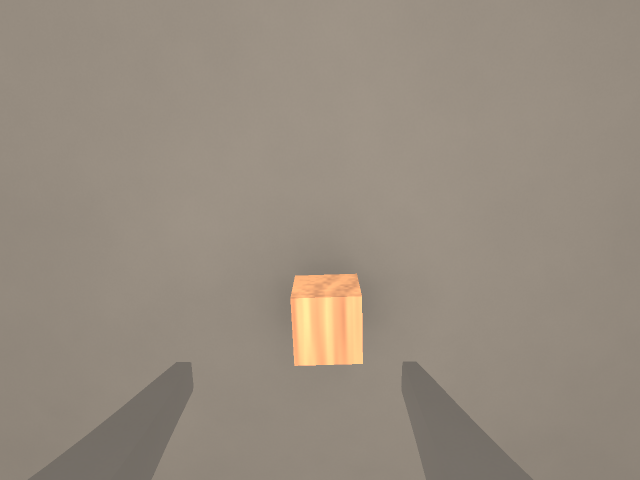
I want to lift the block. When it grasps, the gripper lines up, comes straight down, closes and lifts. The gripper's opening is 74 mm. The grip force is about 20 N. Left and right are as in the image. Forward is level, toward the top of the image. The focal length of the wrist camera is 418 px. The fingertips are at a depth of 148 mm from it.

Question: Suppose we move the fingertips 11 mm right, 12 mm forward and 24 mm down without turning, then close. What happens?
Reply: It's held firmly, and lifts cleanly.

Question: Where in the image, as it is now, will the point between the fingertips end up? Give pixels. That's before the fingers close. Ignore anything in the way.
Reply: (328, 315)

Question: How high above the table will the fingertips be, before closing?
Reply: 17 mm

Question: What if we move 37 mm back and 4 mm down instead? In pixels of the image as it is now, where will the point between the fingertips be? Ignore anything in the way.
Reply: (298, 453)
